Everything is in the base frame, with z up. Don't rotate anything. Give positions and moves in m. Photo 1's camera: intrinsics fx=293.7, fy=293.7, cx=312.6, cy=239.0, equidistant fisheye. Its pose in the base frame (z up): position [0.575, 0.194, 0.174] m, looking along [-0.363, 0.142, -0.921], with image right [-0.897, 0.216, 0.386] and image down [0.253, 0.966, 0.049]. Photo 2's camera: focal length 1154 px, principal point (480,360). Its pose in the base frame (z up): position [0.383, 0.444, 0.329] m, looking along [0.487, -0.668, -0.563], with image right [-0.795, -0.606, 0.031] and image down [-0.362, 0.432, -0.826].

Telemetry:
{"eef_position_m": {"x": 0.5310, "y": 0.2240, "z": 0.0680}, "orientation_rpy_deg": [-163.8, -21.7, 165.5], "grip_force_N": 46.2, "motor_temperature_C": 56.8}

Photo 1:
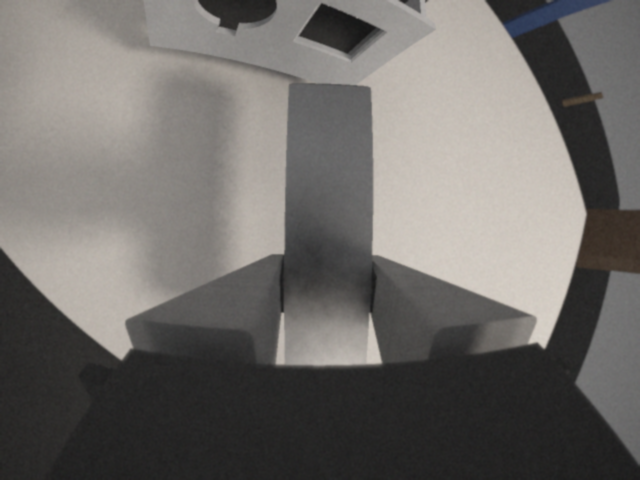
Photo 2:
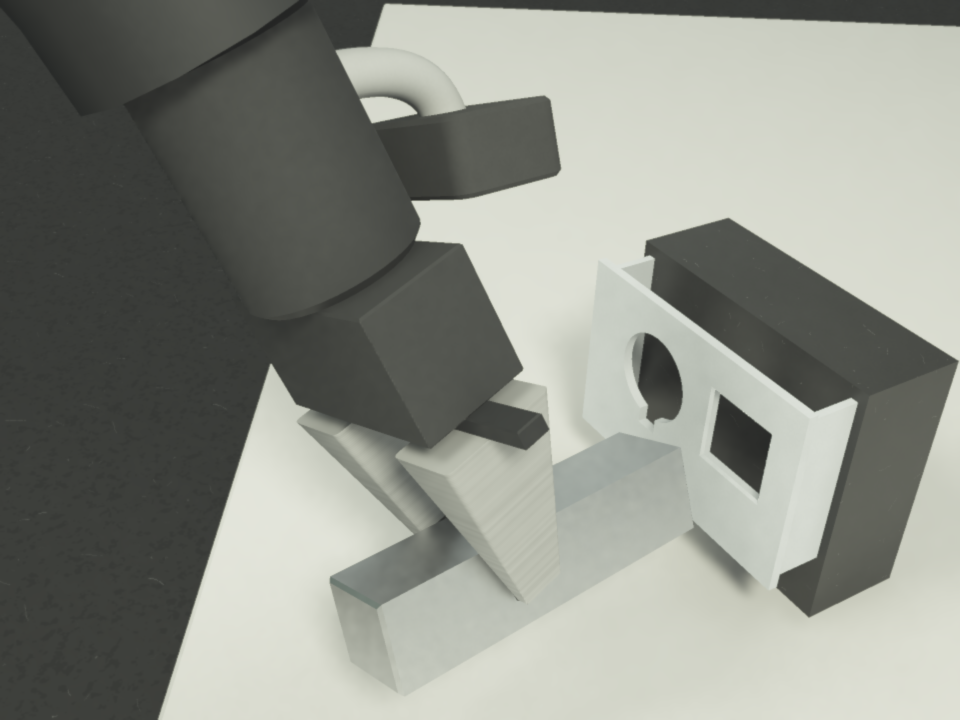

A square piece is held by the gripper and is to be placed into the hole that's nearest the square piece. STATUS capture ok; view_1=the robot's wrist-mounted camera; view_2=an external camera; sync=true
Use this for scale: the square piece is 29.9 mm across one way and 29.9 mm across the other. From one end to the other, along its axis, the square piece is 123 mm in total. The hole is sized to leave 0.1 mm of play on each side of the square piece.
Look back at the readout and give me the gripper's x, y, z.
{"x": 0.5310, "y": 0.2240, "z": 0.0680}
